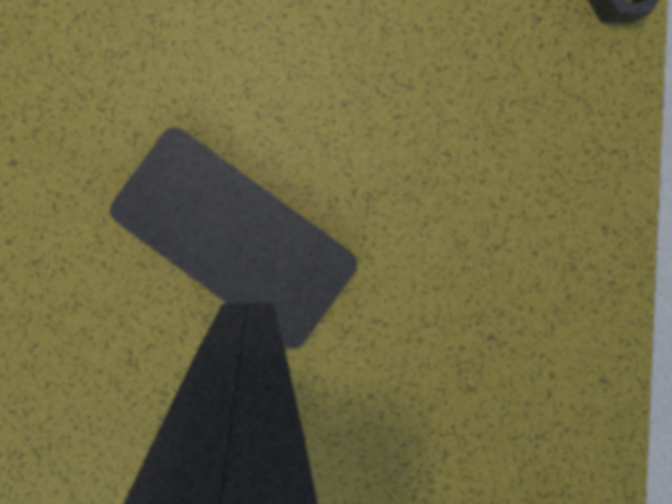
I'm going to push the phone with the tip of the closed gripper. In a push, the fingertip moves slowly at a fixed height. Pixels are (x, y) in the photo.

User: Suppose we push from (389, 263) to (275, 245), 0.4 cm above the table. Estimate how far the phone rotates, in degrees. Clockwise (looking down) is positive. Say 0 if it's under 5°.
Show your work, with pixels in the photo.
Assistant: In the photo, it goes mostly left.
The center of mass is at (233, 236).
The push's line passes through the center of mass.
Pushing left, through the center of mass, slides it with almost no turn.
Answer: 0
